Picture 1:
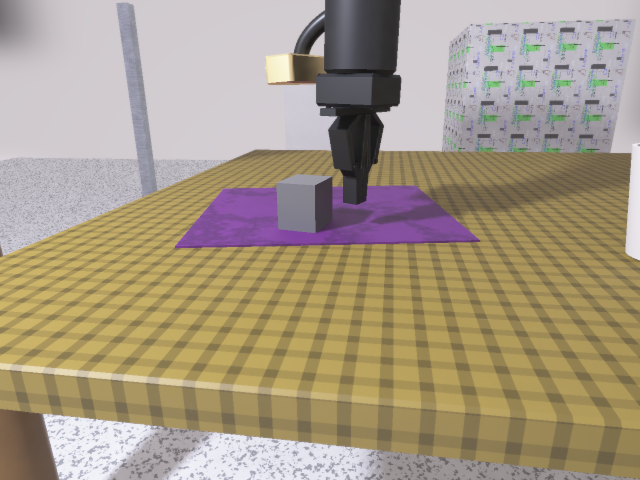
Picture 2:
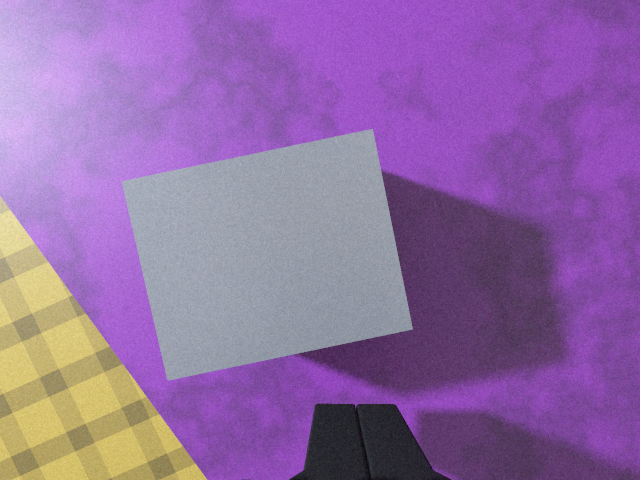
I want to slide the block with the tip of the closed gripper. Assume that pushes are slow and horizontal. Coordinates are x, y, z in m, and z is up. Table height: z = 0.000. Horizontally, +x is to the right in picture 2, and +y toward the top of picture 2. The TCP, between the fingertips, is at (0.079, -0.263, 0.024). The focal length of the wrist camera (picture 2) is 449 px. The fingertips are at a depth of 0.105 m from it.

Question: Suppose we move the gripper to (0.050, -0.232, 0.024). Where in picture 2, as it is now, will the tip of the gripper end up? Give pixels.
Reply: (230, 304)

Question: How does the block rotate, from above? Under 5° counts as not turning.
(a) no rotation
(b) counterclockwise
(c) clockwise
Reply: c
